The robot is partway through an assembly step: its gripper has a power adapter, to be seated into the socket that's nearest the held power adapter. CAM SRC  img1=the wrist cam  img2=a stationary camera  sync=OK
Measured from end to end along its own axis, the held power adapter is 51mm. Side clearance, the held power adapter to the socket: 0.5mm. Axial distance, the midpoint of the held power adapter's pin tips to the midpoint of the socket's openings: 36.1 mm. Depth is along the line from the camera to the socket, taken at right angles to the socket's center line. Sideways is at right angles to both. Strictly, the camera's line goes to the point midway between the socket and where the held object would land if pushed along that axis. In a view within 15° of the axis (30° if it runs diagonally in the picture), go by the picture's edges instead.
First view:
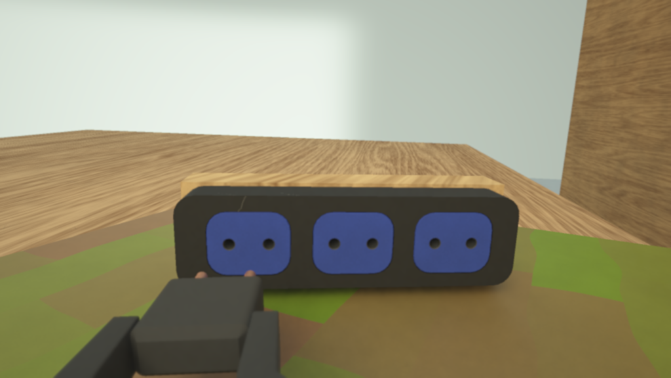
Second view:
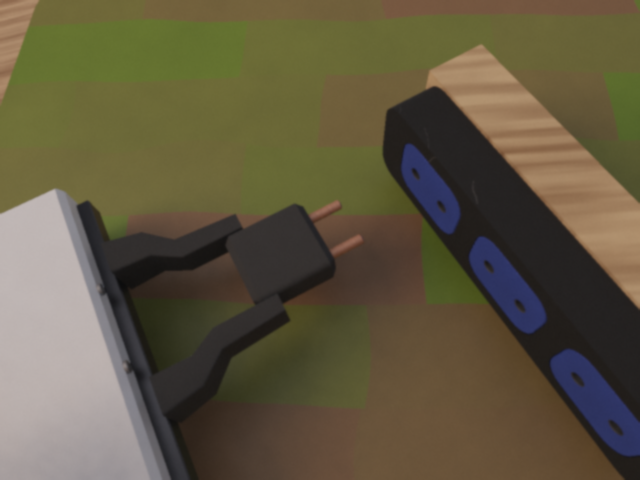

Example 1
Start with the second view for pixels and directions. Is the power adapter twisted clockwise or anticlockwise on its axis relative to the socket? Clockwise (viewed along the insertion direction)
Anticlockwise
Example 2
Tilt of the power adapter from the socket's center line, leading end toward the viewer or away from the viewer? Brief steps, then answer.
If it were straight, the power adapter would be seen about 76° from end-on
It's seen about 78° from end-on
Its tail end leans 78 - 76 = 2° away from the viewer, so its leading end points toward the viewer
Final answer: Toward
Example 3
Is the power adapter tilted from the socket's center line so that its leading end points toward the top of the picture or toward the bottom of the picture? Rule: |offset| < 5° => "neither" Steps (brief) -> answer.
Leading end at (351, 220)
50 mm back along its center line: (244, 275)
If it were straight, that would be at (245, 278)
The difference has a component of 3.1 px toward the top of the picture
At about 2.45 px/mm, that's 3.1 / 2.45 = 1.3 mm
Its tail end leans asin(1.3 / 50) = 1° that way, so its leading end points toward the bottom of the picture
Final answer: neither
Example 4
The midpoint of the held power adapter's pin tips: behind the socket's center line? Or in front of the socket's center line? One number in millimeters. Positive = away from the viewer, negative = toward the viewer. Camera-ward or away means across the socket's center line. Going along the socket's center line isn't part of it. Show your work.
The second view: leading end at (351, 220), socket at (428, 190)
The first view: leading end at (226, 275), socket at (248, 244)
Let g be the gap along the axis, d the offset away from the second view's camera, and s the offset downward in the second view
s ≈ -4.3 mm
In the second view it looks 34.0 mm out along the axis: 0.92 g + 0.39 d = 34.0
In the first view it looks 14.2 mm out along the axis: 0.35 g + 0.93 d + 0.07 s = 14.2
Solving: g = 36.1 mm, d = 2.0 mm
Final answer: 2.0
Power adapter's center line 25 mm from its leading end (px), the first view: (211, 307)
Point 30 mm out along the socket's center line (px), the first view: (240, 269)
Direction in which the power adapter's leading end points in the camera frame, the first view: [-0.05, -0.24, 0.97]
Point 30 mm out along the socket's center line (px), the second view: (369, 222)
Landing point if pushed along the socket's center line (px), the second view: (421, 182)
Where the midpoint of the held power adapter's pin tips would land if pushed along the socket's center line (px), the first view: (239, 244)
